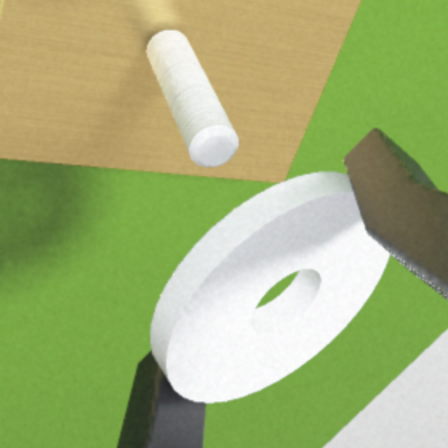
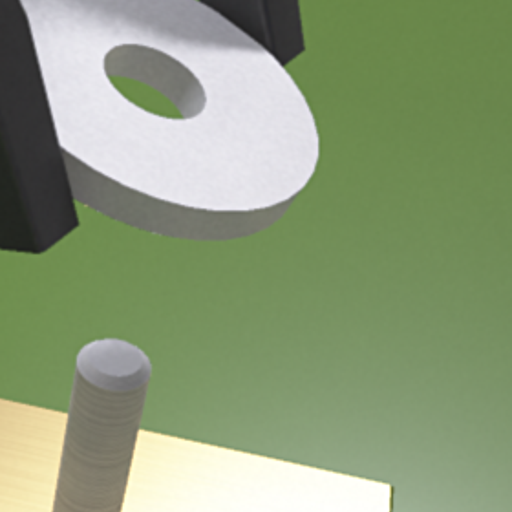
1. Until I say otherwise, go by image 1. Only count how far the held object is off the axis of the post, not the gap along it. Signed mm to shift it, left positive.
-1.3 mm
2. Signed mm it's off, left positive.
1.3 mm
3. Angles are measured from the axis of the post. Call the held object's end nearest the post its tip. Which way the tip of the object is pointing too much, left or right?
It points too much to the left.
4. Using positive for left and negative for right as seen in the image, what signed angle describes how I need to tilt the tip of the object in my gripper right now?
-13°
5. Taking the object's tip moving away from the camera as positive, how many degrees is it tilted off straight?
-11°
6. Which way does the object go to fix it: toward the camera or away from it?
Away from the camera, 3.6 mm.
